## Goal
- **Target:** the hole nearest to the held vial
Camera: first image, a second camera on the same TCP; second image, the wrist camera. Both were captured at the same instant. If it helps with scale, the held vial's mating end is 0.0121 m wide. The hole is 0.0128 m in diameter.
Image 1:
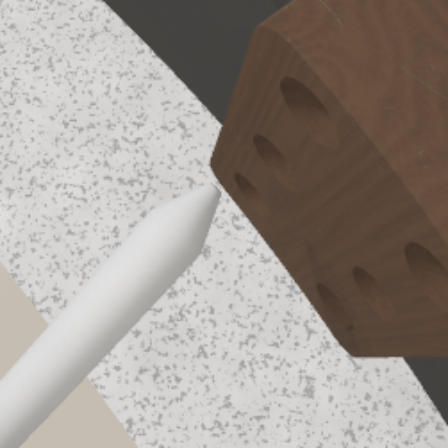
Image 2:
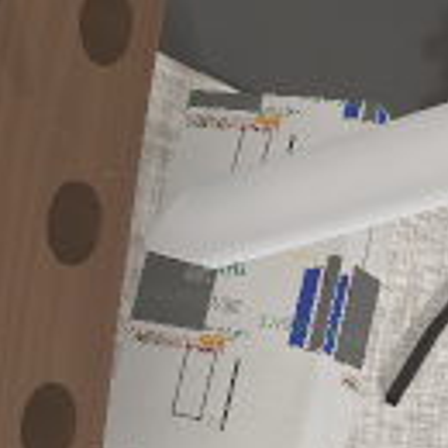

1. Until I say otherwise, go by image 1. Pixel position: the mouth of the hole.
[275, 163]
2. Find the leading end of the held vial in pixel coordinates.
[215, 187]
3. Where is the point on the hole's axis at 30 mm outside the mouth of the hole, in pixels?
[150, 258]
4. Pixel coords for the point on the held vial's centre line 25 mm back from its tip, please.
[127, 285]
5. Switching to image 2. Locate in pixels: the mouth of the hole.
[74, 222]
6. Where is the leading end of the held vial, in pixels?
[152, 241]
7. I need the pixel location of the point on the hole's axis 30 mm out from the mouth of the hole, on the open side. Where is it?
[242, 246]
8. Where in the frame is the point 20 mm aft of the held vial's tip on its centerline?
[255, 211]
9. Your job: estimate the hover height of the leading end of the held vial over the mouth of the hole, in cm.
1.24
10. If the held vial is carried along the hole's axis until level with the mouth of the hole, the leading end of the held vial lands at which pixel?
[86, 231]
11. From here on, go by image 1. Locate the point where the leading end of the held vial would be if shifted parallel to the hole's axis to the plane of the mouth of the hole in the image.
[266, 148]
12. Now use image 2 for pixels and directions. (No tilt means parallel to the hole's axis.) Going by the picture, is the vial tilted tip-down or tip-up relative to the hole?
tip-down
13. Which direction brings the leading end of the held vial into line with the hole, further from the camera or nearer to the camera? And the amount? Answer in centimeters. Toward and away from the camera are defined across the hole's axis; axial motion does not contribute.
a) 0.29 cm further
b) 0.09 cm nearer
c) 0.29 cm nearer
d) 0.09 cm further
c
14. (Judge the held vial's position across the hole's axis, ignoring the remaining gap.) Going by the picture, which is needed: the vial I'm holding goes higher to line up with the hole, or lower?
higher
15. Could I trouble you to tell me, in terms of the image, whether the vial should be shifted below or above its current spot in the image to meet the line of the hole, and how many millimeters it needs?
Above, 1.0 mm
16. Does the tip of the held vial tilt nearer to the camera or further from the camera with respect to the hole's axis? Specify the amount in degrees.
9° further
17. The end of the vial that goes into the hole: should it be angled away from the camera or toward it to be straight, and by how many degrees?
Toward the camera, 9°
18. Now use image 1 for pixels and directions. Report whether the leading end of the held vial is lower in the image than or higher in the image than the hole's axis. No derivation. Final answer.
Higher
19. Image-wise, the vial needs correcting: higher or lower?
Lower
